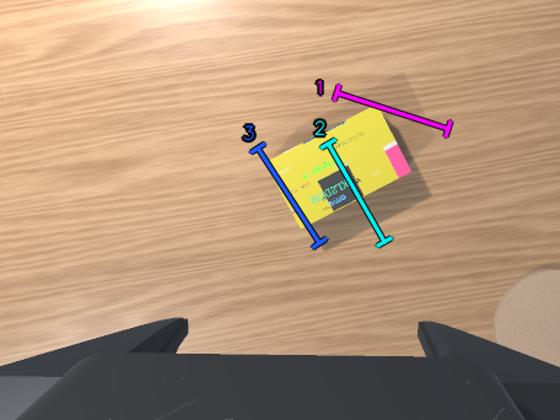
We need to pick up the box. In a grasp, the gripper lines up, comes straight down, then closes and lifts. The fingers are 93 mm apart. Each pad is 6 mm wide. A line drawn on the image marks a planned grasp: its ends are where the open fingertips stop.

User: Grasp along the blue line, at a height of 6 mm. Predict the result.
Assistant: It's held firmly, and lifts cleanly.
